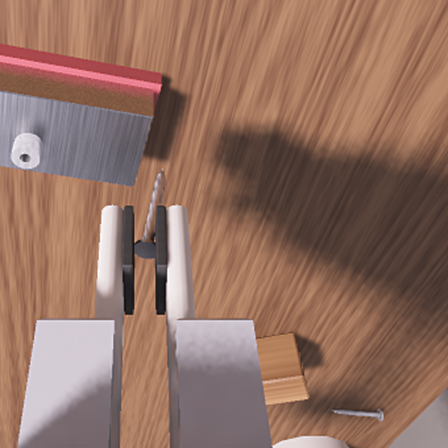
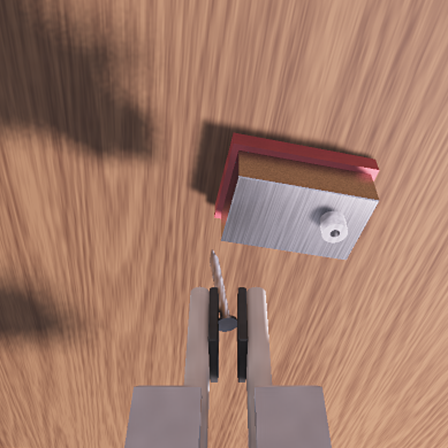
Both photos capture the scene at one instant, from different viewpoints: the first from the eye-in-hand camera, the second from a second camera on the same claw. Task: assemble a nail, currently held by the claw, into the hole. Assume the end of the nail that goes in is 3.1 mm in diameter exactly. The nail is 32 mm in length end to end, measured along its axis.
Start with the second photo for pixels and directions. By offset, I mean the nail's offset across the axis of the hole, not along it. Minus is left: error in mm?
-42.2 mm

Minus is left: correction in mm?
42.2 mm

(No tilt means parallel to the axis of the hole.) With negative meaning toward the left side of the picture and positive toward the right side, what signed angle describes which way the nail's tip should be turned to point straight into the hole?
+9°

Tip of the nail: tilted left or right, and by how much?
Left by 9°

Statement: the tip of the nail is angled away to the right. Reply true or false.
false
